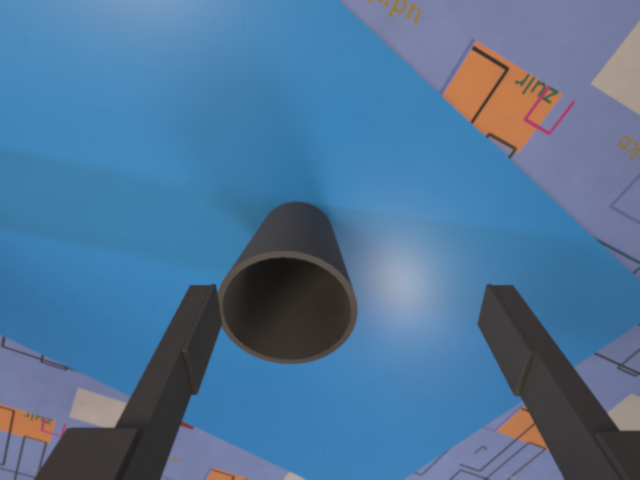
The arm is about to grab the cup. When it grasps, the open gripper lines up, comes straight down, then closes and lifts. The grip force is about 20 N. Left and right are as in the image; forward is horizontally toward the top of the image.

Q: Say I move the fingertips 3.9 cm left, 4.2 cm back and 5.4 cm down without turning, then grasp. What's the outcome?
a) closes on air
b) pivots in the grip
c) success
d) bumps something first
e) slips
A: c

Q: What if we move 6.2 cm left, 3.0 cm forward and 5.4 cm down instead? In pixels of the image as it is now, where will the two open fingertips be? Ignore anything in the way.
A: (117, 190) and (332, 189)

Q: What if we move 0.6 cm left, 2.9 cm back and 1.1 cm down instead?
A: (220, 338) and (450, 338)

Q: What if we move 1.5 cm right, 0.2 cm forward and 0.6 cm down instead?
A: (255, 290) and (511, 290)
